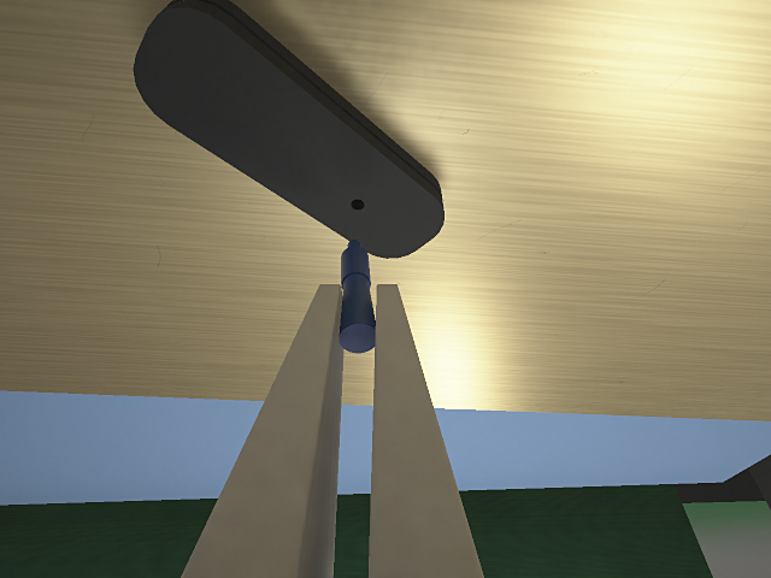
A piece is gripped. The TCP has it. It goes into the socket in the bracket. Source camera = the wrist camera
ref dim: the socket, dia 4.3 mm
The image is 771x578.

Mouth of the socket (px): (357, 204)
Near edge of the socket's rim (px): (357, 199)
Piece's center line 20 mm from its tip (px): (356, 284)
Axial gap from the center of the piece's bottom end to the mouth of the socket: 18.5 mm
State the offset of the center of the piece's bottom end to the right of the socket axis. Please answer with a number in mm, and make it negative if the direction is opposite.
-0.2
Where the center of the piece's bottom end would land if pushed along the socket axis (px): (356, 204)
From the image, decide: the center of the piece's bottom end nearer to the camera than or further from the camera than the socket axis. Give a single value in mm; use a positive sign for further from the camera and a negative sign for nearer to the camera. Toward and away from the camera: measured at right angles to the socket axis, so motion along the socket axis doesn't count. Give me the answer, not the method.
0.0
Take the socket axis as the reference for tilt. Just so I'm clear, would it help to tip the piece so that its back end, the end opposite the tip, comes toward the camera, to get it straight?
No
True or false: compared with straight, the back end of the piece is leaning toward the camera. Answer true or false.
true
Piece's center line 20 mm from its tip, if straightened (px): (350, 298)
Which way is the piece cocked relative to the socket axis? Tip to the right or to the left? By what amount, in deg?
3.4 degrees left
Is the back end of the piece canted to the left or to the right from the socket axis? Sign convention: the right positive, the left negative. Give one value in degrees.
3.4
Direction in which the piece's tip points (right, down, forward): [-0.09, -0.58, 0.81]
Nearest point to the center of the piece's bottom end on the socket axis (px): (354, 244)
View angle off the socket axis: 38.5 degrees
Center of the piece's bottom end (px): (354, 244)
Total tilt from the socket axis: 14.9 degrees
